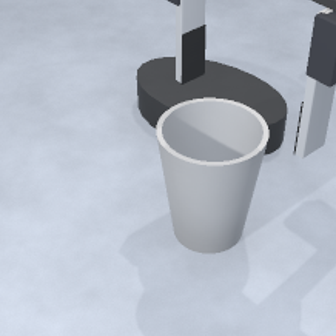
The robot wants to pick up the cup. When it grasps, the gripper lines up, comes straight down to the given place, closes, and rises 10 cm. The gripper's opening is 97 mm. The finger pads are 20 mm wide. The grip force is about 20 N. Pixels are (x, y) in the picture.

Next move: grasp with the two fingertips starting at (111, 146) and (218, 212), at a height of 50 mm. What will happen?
A finger hits the cup on the way in.
